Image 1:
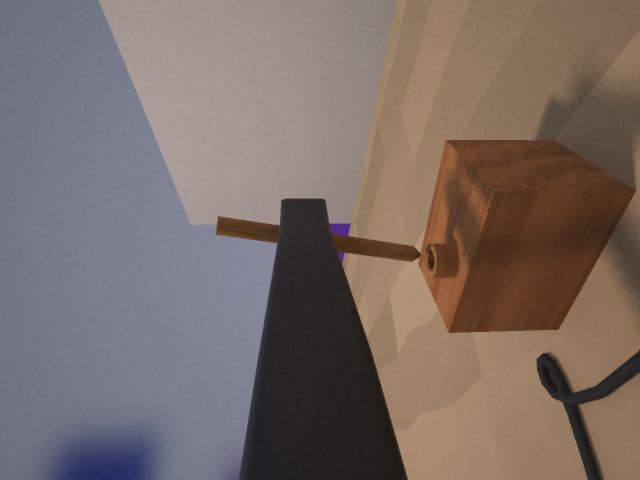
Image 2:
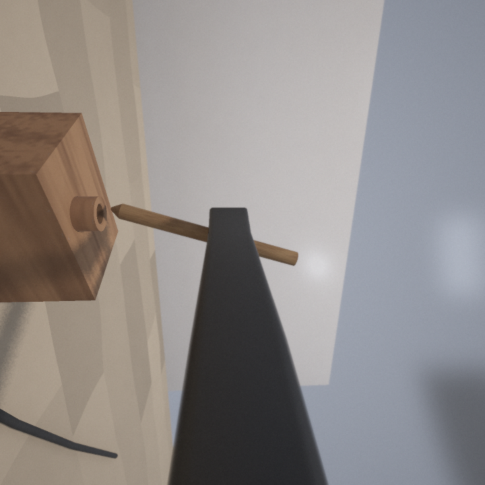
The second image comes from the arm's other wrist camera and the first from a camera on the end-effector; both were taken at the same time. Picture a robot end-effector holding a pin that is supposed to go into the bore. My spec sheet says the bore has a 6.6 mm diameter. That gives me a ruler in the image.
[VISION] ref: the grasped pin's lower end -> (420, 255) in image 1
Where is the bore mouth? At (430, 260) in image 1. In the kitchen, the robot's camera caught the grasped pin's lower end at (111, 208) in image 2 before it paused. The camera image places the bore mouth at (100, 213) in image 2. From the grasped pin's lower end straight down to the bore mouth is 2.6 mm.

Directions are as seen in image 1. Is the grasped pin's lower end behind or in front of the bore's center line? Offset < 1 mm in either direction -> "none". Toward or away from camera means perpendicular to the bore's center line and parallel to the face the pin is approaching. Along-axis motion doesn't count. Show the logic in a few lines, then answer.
Image 1: tip at (420, 255), bore at (430, 260)
Image 2: tip at (111, 208), bore at (100, 213)
Let g be the gap along the axis, d the offset away from image 1's camera, and s the offset downward in image 1
s ≈ -2.0 mm
In image 1 it looks 3.3 mm out along the axis: 0.94 g + 0.34 d = 3.3
In image 2 it looks -1.8 mm across the axis (down is positive): -0.97 d - 0.23 s = -1.8
Solving: g = 2.7 mm, d = 2.3 mm
Final answer: behind
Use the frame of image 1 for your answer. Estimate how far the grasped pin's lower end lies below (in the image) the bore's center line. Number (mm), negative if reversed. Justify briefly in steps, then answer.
Tip at (420, 255), bore at (430, 260)
Gap along the axis ≈ 2.6 mm
Pushed straight in, it lands at (427, 254)
Its miss has a component of 6.0 px toward the top of the picture
Scale that way ≈ 2.99 px/mm
Offset = 6.0 / 2.99 = 2.0 mm
Final answer: -2.0
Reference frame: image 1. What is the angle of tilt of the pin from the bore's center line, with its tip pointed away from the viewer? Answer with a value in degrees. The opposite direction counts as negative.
15
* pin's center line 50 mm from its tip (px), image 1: (275, 233)
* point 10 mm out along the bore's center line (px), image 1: (400, 261)
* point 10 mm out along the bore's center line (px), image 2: (131, 213)
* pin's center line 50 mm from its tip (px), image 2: (251, 247)
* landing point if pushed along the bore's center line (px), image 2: (103, 208)
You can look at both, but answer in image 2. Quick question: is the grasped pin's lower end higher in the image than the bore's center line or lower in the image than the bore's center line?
higher
